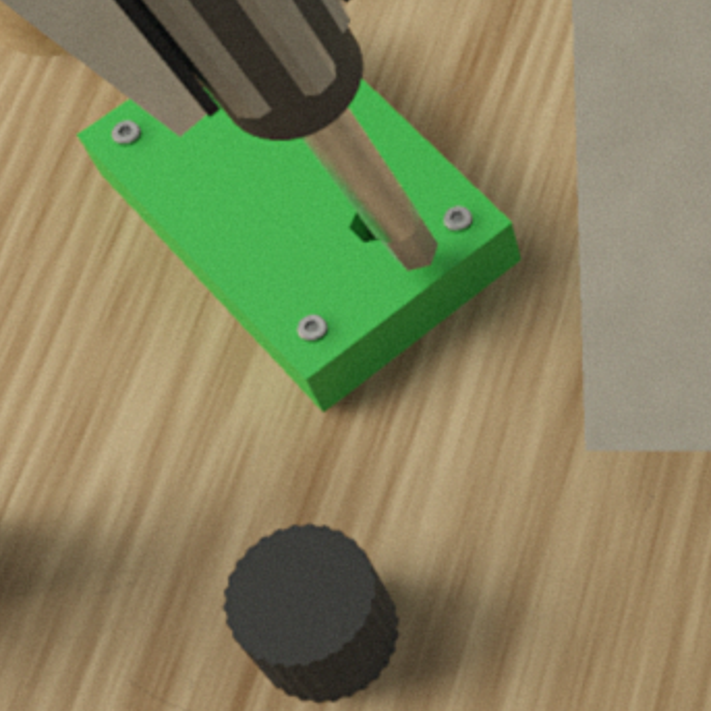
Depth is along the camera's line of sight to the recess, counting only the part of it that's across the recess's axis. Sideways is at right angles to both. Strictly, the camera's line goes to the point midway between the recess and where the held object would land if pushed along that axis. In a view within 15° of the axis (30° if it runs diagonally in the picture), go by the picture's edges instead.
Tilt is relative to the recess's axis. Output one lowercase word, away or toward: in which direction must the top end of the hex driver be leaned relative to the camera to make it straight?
away
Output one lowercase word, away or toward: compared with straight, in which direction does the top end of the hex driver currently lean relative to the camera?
toward
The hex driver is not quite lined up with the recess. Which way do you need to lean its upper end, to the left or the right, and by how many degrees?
To the right, 8°
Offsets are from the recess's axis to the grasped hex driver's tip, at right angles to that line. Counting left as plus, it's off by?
-4.3 mm
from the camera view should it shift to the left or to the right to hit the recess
to the left
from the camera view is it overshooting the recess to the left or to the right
to the right
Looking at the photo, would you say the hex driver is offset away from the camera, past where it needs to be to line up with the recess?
No
